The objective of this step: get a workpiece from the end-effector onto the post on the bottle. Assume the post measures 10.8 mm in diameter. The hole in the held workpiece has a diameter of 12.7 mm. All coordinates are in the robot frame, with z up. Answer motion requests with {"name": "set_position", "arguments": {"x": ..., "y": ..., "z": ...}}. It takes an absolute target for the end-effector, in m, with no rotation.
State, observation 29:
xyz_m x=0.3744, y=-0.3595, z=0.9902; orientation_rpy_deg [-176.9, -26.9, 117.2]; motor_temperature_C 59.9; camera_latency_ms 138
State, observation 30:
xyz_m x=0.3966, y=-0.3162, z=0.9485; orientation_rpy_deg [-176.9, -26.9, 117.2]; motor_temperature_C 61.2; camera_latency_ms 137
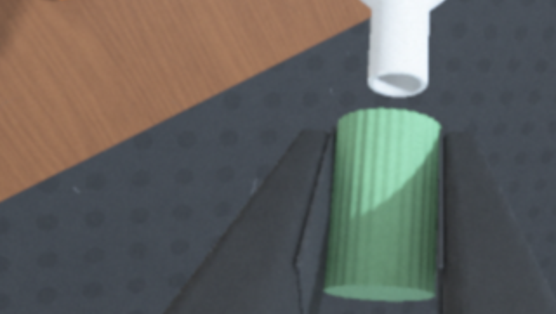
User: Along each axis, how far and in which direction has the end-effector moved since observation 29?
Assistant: x=0.0222, y=0.0433, z=-0.0417

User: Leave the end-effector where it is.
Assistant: {"name": "set_position", "arguments": {"x": 0.3966, "y": -0.3162, "z": 0.9485}}
